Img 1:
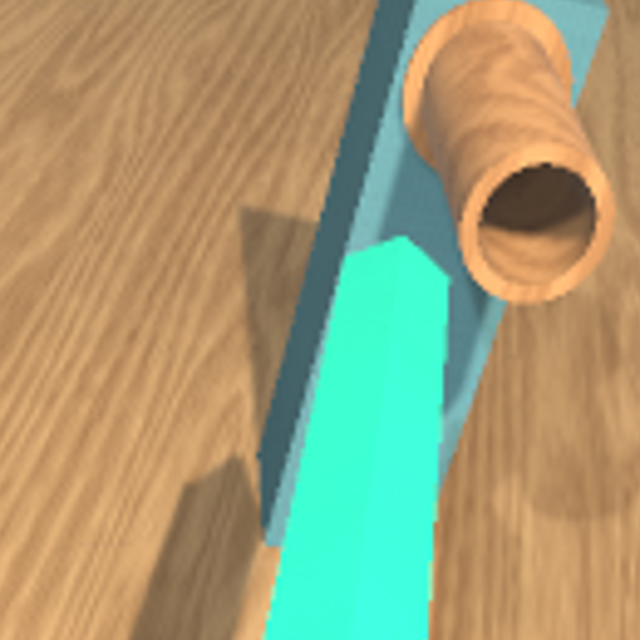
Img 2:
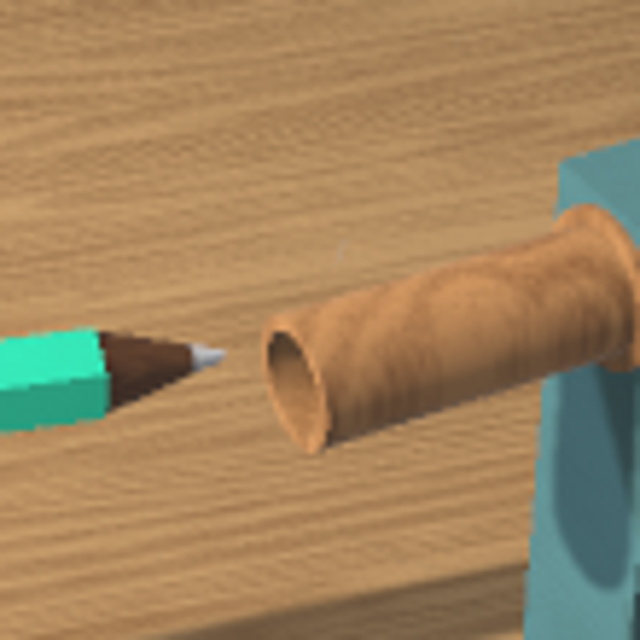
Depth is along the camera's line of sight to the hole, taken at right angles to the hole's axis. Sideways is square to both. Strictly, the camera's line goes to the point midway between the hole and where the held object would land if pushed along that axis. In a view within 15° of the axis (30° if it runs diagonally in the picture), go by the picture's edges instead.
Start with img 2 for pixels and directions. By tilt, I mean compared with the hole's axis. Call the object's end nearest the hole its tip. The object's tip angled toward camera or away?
toward
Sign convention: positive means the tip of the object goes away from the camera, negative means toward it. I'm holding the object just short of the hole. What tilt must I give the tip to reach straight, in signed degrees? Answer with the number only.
5
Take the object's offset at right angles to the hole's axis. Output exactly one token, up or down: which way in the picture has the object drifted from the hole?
up
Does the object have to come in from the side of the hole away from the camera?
Yes
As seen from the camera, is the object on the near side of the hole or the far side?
far
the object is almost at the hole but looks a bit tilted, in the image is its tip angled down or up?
its tip is angled down.
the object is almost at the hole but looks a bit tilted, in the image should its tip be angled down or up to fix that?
its tip should be angled up.
